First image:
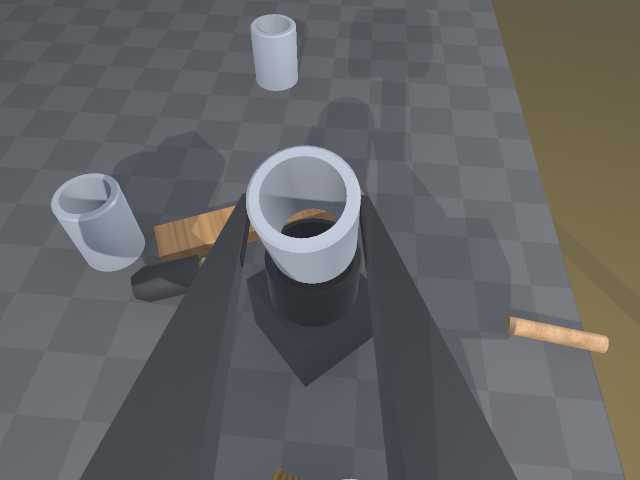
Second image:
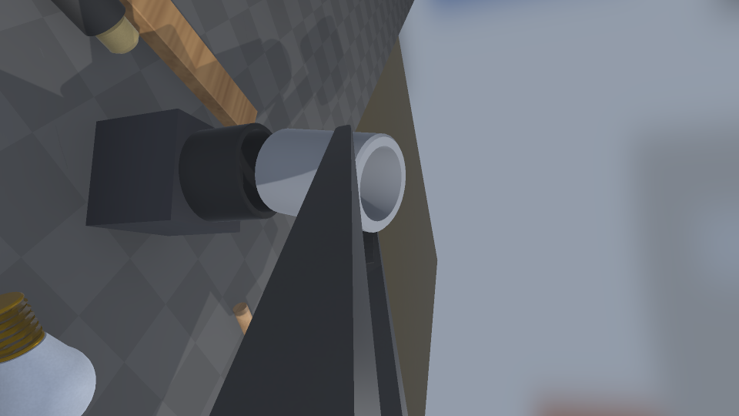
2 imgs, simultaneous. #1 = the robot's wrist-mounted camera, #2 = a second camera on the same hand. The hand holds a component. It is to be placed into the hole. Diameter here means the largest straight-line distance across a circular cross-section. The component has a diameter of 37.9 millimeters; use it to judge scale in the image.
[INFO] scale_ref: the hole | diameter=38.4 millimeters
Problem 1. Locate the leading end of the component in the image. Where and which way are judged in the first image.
[312, 240]
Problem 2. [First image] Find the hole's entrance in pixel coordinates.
[313, 254]
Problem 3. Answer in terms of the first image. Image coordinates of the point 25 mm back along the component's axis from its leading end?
[308, 221]
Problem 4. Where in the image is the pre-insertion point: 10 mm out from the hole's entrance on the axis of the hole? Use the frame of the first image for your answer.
[312, 241]
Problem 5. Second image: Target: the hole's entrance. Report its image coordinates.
[263, 171]
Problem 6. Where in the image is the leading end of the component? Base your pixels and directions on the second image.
[288, 171]
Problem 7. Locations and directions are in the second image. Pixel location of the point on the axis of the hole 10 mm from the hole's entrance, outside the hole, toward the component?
[283, 169]
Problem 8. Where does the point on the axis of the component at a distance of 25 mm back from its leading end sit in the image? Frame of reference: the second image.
[331, 177]
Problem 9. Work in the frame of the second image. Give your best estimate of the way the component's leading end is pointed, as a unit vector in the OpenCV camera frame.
[-0.82, -0.15, 0.55]
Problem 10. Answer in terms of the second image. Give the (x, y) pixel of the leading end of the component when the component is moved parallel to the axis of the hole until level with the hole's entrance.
[262, 174]
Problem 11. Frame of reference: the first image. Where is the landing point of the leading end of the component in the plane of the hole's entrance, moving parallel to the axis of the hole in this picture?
[313, 258]
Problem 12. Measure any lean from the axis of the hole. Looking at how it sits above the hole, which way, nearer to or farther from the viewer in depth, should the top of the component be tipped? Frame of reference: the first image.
Away from the viewer
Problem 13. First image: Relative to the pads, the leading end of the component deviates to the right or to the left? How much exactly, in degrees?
right, 5°
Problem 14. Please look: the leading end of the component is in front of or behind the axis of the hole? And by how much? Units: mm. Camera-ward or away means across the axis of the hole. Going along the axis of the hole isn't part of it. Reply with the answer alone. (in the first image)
in front, 2.1 mm
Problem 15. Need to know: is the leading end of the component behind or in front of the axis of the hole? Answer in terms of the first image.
in front
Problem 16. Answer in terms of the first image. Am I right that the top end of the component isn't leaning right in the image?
Yes
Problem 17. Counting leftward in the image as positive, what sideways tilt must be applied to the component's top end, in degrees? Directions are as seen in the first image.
-4°
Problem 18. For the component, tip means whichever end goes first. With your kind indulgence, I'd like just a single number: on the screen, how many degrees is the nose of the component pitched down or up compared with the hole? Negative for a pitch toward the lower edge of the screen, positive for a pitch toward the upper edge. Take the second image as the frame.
+9°
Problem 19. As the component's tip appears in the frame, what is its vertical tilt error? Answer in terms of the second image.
Tip tilted up
